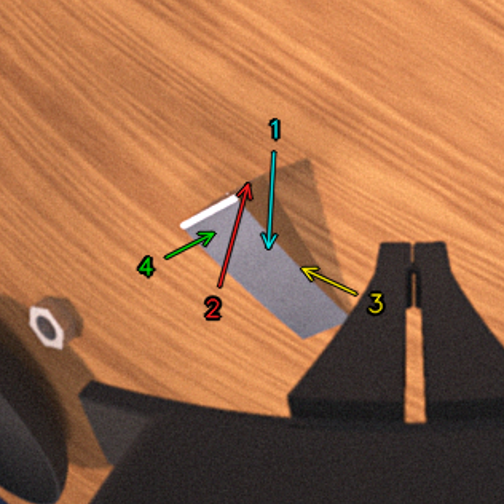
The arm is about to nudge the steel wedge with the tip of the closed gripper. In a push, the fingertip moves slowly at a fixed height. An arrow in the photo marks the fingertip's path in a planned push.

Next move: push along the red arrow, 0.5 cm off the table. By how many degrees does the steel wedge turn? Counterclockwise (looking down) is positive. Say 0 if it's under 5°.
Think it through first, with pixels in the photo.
The push goes from (219, 286) to (247, 184).
In the photo, it goes mostly up.
The center of mass is at (262, 250). Projected to the push's height, it's at (267, 243).
The push's line passes left of the center of mass.
Pushing up, left of the center of mass, turns it clockwise.
Answer: -35
